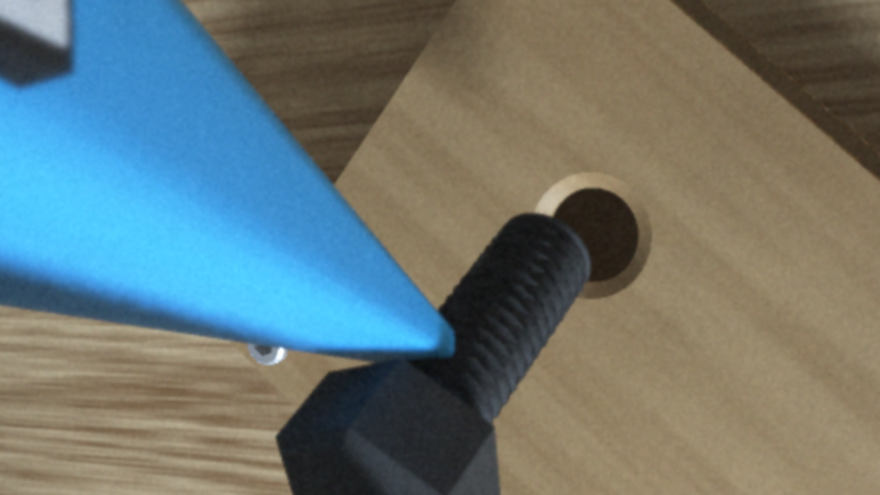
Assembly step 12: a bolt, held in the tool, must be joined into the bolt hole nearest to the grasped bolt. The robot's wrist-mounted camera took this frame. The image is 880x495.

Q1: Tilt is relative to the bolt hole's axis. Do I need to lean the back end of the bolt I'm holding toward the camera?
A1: Yes.
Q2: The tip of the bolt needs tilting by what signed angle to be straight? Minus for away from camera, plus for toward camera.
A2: -19.5°
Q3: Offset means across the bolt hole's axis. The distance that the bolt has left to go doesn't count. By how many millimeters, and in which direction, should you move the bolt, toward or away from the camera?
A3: 0.9 mm away from the camera
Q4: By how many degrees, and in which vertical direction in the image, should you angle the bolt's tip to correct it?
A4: 21.8° down
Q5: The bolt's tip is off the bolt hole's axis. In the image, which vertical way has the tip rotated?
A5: Up
